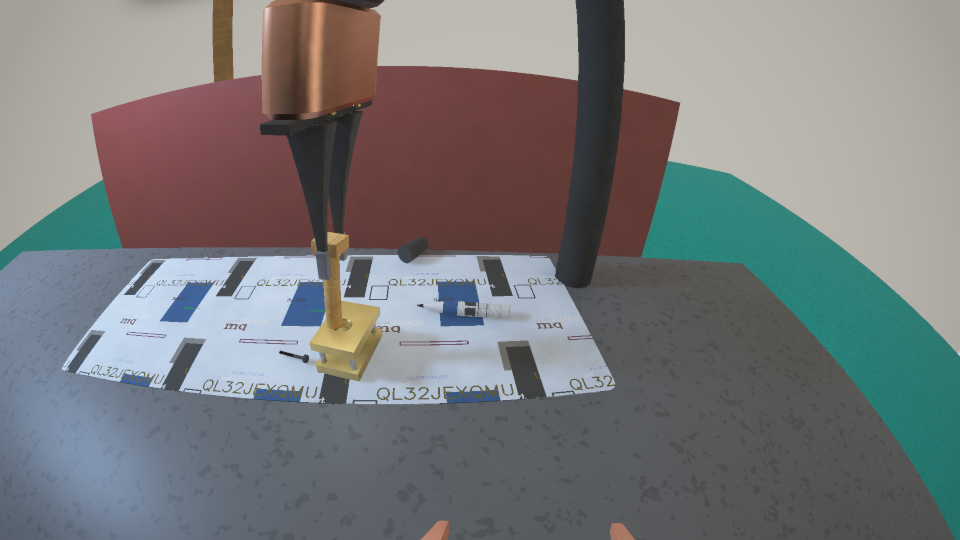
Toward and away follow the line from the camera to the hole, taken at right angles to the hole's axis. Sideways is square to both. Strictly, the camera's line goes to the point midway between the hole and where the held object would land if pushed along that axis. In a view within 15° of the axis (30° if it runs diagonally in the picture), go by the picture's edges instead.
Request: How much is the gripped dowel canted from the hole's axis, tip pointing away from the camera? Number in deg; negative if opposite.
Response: -4.6
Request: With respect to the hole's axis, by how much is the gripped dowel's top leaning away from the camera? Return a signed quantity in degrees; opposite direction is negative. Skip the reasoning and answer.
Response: 4.6
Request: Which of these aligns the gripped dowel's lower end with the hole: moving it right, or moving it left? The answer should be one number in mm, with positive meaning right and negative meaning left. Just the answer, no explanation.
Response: 6
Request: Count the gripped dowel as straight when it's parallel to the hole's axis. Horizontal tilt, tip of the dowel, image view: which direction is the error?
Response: Left
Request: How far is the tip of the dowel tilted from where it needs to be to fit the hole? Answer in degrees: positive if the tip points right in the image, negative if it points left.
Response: -5.4°
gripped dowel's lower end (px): [334, 324]
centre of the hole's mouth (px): [342, 325]
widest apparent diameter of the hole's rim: 17 px
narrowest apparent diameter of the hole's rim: 11 px
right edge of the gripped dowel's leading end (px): [342, 323]
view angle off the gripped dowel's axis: 56.2 deg
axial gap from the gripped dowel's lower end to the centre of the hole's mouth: 1 mm
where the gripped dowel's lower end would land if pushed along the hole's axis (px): [334, 325]
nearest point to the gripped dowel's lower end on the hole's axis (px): [342, 324]
